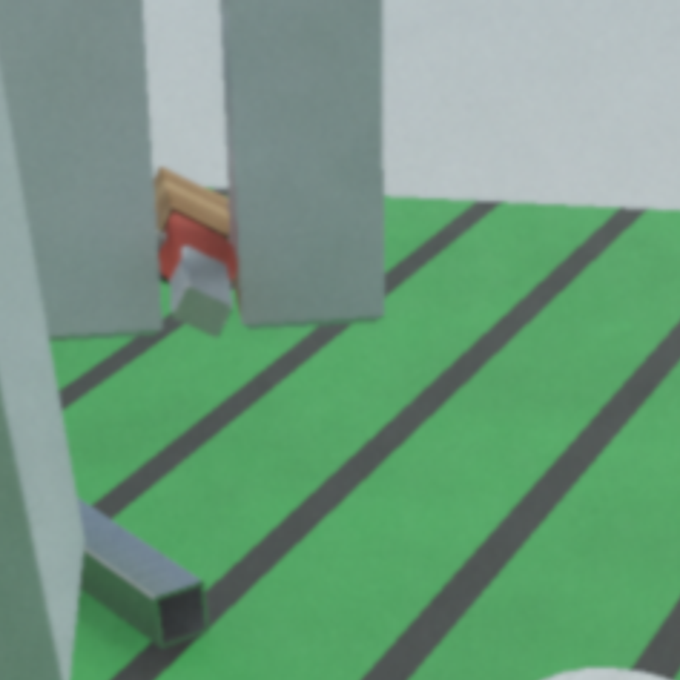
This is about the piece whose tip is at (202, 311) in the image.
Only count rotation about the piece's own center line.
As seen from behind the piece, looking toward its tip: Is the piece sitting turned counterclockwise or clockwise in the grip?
counterclockwise
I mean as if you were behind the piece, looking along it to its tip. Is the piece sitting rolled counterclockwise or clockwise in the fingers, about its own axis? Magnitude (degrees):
counterclockwise, 29°
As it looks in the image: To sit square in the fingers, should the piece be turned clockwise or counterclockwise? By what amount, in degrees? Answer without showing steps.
counterclockwise, 29°
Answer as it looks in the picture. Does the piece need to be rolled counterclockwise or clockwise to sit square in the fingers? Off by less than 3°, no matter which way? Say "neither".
counterclockwise
